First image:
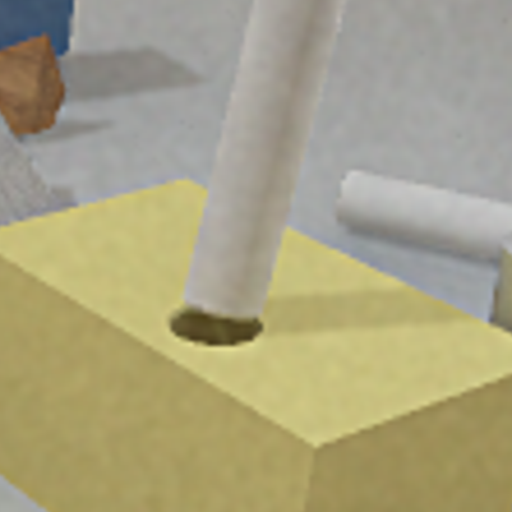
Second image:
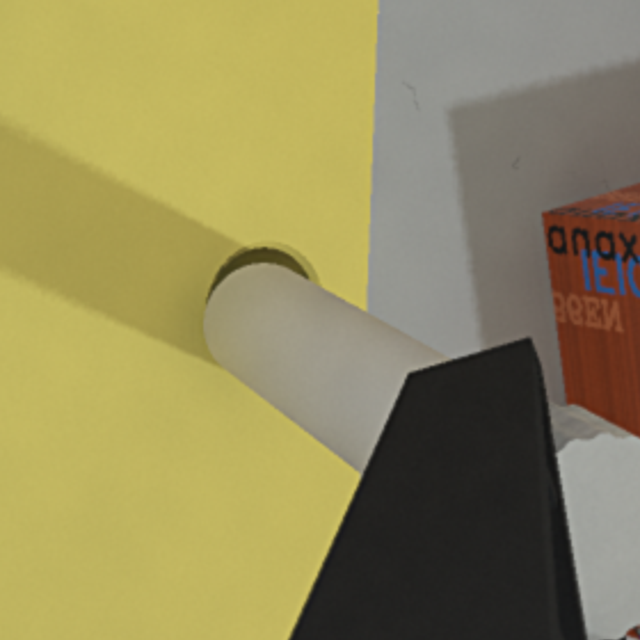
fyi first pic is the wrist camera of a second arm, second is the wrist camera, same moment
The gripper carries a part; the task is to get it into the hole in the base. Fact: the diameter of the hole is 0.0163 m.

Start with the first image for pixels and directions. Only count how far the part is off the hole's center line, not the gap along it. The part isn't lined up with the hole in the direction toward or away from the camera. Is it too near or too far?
Too far

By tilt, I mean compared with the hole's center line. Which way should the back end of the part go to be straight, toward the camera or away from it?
Toward the camera, by 13.6°.

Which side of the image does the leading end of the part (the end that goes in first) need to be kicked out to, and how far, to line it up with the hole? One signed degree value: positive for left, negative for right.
-6.8°

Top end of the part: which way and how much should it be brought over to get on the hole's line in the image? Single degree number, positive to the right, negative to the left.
-6.8°

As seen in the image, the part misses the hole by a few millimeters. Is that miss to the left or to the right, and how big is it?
To the right, 0.9 mm

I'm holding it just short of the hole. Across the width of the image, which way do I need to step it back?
To the left.

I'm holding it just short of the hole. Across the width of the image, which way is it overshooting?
To the right.
